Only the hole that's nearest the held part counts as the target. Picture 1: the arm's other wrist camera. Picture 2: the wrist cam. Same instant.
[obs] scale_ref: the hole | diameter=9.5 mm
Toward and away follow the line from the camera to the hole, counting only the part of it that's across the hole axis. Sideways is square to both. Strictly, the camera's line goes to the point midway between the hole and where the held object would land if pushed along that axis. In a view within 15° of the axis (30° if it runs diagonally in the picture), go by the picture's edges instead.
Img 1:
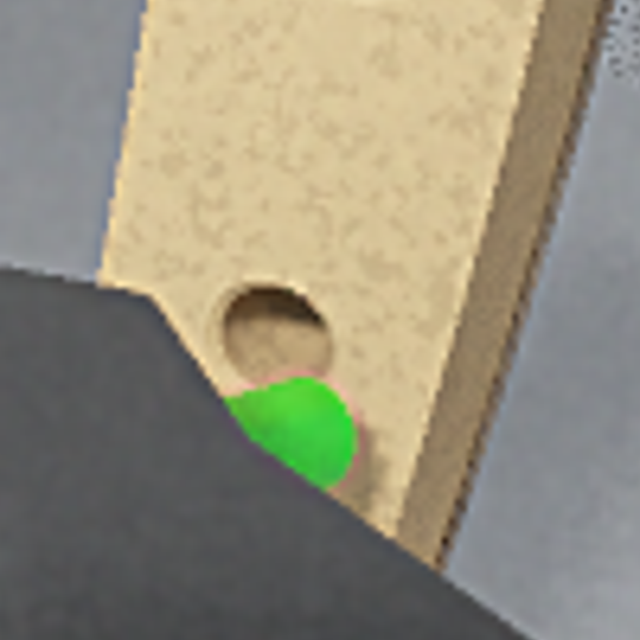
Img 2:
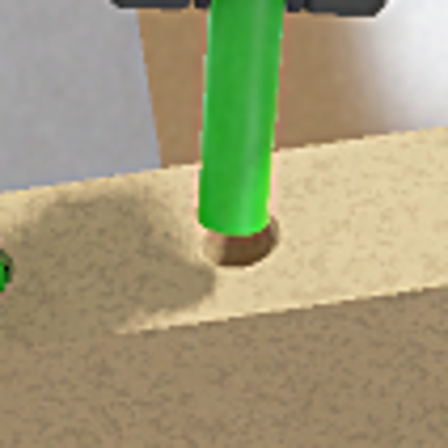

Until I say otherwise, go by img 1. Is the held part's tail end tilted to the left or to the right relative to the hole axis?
left
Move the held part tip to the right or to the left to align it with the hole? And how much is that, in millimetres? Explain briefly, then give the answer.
Tip at (306, 435), hole at (271, 346)
Gap along the axis ≈ 9.7 mm
Pushed straight in, it lands at (348, 375)
Its miss has a component of 79.0 px to the right
Scale that way ≈ 12.75 px/mm
Offset = 79.0 / 12.75 = 6.2 mm
So: 6.2 mm left
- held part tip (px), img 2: (232, 219)
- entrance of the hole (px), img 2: (237, 237)
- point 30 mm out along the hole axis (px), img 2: (203, 53)
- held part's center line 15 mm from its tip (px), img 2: (240, 103)
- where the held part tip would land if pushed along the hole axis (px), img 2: (242, 273)
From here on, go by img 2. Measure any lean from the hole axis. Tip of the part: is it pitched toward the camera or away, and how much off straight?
Toward, 17°
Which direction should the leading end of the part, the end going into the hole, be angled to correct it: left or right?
right
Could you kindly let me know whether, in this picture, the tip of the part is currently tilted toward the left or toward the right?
The tip is tilted toward the left.
